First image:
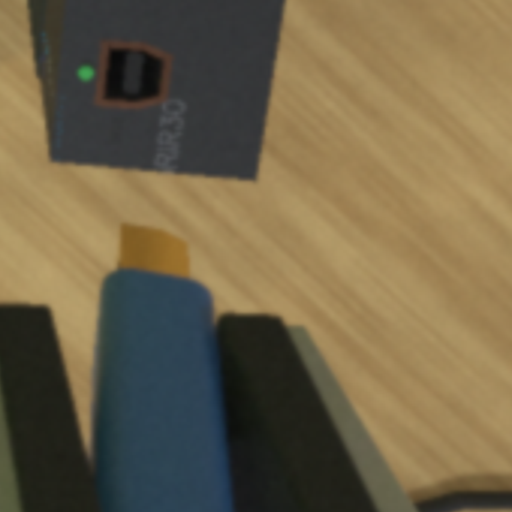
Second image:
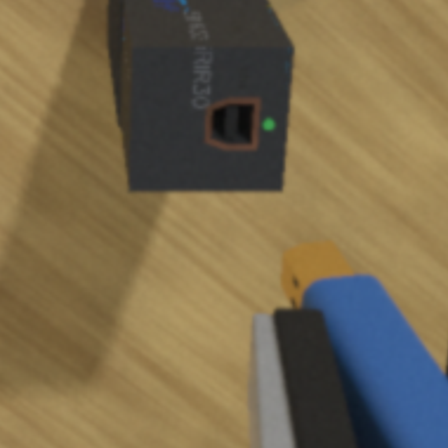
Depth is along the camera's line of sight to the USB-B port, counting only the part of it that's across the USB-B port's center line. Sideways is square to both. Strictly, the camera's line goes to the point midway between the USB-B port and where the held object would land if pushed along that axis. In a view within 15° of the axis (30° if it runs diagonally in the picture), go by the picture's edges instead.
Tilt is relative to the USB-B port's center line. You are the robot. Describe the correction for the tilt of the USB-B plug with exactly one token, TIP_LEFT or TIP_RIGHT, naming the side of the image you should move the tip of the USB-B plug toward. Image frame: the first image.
TIP_LEFT
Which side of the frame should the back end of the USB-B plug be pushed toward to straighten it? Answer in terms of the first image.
Right
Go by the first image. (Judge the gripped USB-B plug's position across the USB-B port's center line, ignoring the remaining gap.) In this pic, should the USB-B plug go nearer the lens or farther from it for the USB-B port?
Farther
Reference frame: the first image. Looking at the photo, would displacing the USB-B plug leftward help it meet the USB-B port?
No
